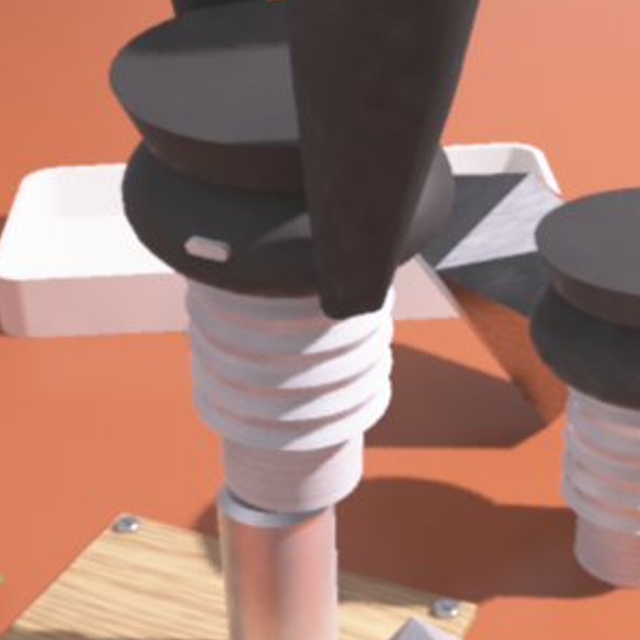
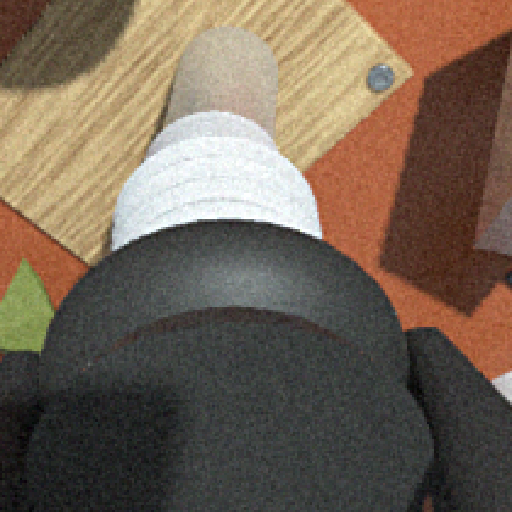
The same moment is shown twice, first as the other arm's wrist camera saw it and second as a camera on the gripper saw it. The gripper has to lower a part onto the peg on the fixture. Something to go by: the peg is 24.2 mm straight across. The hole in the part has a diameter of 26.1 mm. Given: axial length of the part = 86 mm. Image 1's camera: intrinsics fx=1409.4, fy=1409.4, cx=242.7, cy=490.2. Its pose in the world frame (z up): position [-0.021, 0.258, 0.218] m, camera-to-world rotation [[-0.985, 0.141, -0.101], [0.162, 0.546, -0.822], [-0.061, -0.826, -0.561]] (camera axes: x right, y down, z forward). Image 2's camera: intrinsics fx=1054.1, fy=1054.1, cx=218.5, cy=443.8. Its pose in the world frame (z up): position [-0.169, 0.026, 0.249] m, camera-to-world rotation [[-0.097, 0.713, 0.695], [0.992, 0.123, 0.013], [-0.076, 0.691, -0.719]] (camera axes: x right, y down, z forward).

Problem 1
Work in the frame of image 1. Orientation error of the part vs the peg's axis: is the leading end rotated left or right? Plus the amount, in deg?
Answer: left, 1 degree
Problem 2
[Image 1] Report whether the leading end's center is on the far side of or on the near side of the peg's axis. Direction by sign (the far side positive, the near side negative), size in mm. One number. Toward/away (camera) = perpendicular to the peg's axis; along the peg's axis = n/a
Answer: 0
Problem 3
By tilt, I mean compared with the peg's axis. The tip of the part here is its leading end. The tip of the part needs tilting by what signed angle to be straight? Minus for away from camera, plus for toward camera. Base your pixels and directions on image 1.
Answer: +6°
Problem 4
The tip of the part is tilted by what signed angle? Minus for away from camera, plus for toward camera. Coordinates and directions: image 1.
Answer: -6°
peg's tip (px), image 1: x=274, y=484
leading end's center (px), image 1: x=291, y=467
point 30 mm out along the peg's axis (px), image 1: x=266, y=355
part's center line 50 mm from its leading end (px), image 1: x=288, y=253
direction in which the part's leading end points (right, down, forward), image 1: [0.04, 0.76, 0.65]
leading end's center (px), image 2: x=212, y=176
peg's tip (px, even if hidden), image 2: x=211, y=183
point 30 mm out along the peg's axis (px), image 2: x=197, y=266
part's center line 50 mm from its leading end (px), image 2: x=221, y=330
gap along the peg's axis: 4 mm
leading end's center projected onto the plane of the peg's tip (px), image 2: x=214, y=167
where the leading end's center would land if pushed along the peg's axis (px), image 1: x=292, y=482
